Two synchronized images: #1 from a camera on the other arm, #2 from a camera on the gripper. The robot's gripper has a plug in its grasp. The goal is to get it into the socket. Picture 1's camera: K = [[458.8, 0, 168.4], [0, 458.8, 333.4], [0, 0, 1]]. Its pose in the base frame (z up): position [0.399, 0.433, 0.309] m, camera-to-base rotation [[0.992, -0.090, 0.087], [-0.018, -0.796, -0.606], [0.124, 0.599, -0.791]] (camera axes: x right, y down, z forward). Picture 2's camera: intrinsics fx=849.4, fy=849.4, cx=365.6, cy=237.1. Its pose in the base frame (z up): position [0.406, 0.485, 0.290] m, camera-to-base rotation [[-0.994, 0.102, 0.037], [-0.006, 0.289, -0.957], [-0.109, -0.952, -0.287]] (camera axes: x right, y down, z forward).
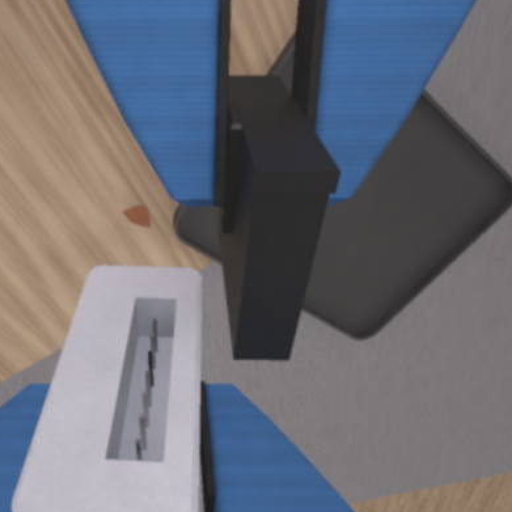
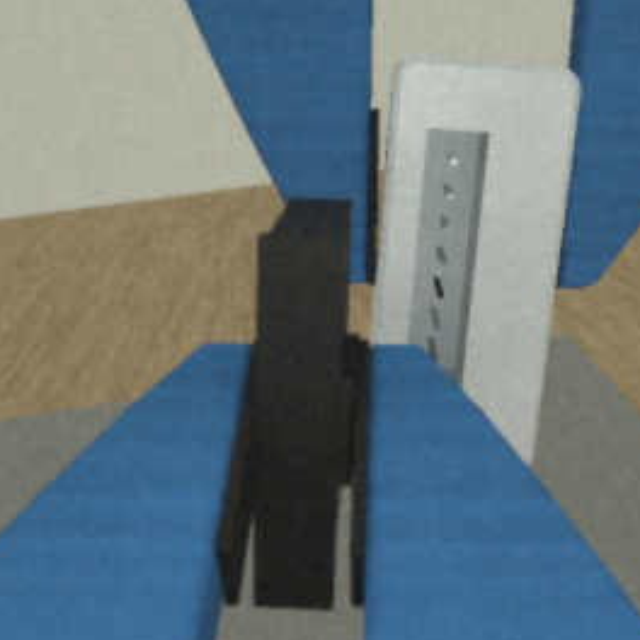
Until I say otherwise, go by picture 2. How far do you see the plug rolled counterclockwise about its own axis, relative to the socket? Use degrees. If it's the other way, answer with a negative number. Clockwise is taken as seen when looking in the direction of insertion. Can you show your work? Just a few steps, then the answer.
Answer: Across its leading end, its midline runs from x=288, y=339 to x=347, y=341
Matched to the socket, that would run from x=288, y=338 to x=347, y=342
So it's rolled about 2° counterclockwise
Answer: 2

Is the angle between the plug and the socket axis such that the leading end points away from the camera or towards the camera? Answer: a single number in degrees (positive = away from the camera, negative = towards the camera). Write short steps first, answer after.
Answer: If it were straight, the plug would be seen about 19° from end-on
It's seen about 20° from end-on
Its back end leans 20 - 19 = 1° away from the camera, so its leading end points towards the camera
Answer: -1

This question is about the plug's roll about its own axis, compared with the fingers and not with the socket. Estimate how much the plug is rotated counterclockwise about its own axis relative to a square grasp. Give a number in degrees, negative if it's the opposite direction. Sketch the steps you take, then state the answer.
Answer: Across its leading end, its midline runs from x=288, y=339 to x=347, y=341
Square in the fingers, that would run from x=288, y=340 to x=347, y=340
So it's rolled about 2° clockwise
Answer: -2

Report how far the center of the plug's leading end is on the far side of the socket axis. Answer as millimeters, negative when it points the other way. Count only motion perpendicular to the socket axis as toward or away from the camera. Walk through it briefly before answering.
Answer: Picture 2: leading end at x=317, y=340, socket at x=444, y=265
Picture 1: leading end at x=246, y=283, socket at x=147, y=365
Let g be the gap along the axis, d the offset away from picture 2's camera, and s the offset to the right in picture 2
s ≈ -15.0 mm
In picture 2 it looks 3.7 mm out along the axis: 0.25 g + 0.93 d + 0.28 s = 3.7
In picture 1 it looks 11.0 mm out along the axis: 0.69 g + 0.72 d + 0.02 s = 11.0
Solving: g = 10.4 mm, d = 5.7 mm
Answer: 5.7
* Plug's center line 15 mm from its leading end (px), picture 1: x=259, y=185
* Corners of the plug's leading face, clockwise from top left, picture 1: x=217, y=229, x=256, y=229, x=288, y=362, x=232, y=361
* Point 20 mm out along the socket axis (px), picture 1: x=140, y=251
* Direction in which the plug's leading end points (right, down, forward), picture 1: [0.00, 0.75, 0.66]
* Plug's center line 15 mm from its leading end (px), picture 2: x=305, y=393
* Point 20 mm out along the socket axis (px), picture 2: x=460, y=312
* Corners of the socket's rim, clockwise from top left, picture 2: x=427, y=127, x=489, y=132, x=460, y=394, x=402, y=390
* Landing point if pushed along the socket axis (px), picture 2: x=323, y=313
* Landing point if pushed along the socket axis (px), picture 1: x=239, y=335
